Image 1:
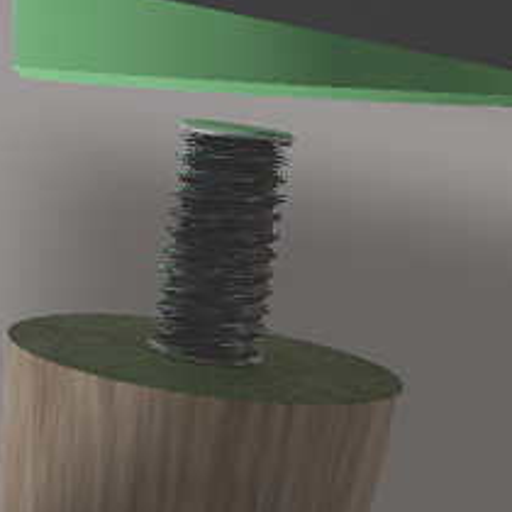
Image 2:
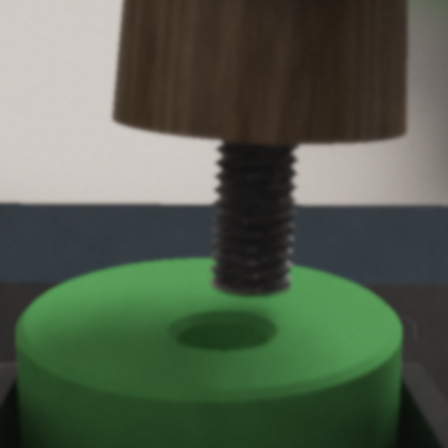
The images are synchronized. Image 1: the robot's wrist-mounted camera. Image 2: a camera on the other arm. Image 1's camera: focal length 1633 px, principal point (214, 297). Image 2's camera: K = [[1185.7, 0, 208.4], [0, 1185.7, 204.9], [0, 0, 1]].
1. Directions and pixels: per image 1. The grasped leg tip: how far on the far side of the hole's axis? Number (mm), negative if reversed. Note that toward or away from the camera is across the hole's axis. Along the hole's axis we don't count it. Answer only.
0.1

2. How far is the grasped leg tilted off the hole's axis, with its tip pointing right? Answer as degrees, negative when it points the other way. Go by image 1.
5

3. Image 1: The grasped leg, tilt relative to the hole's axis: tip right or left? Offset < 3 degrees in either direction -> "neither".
right
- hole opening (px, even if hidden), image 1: (321, 93)
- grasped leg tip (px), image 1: (238, 126)
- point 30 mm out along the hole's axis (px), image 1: (299, 445)
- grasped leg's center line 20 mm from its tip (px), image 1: (205, 359)
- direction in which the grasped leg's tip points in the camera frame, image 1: [0.14, -0.98, -0.15]
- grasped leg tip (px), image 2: (250, 287)
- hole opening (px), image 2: (222, 330)
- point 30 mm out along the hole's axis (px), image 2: (223, 69)
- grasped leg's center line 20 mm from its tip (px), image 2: (258, 120)
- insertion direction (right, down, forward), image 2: [0.00, 0.97, 0.26]
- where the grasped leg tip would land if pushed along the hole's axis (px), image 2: (249, 311)
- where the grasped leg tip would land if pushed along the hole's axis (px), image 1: (240, 89)
